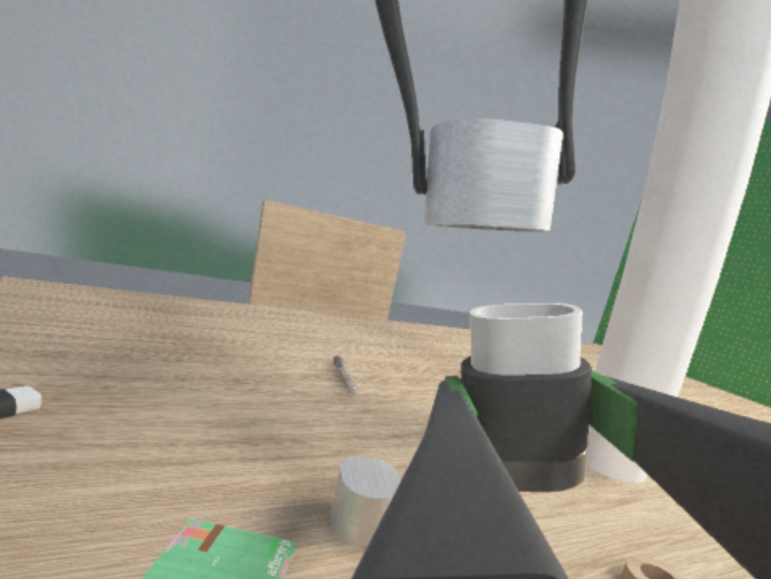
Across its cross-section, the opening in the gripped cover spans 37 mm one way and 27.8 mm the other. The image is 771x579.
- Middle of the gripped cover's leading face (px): (485, 228)
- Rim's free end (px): (524, 310)
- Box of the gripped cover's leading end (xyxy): [423, 224, 549, 231]
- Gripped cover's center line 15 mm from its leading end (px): (490, 181)
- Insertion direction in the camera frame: [0.06, 0.96, 0.27]
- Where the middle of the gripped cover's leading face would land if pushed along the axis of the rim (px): (486, 309)
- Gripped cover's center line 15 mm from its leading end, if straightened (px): (485, 180)

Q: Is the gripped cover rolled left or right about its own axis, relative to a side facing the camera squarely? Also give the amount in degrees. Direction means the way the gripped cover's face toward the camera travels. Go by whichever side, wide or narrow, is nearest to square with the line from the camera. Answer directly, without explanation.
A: 23.3° right

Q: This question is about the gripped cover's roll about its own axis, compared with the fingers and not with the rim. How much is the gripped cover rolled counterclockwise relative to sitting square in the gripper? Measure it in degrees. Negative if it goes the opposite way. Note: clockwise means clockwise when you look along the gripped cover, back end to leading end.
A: 15.1

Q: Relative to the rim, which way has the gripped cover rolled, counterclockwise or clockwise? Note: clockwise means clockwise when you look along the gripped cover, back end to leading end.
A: Counterclockwise

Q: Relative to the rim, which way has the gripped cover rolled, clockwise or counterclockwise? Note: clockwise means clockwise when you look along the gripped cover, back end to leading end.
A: Counterclockwise

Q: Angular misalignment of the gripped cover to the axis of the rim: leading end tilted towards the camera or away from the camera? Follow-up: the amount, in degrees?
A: 3.1° towards

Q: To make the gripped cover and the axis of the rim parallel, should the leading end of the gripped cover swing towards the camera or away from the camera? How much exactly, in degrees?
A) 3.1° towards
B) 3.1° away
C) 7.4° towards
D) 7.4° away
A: B

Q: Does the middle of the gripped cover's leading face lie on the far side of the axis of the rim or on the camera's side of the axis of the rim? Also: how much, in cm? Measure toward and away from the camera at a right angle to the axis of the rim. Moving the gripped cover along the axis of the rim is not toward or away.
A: Hard to tell from this view: somewhere between 0.7 cm to the camera's side and 0.6 cm to the far side. A closer look or another angle would help.

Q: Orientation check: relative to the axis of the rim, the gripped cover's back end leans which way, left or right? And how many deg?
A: 6.2° right

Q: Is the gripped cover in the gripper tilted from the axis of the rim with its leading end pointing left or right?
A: Left

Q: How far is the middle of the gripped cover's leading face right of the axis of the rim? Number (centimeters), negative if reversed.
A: -1.3

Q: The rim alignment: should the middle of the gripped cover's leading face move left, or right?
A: Right
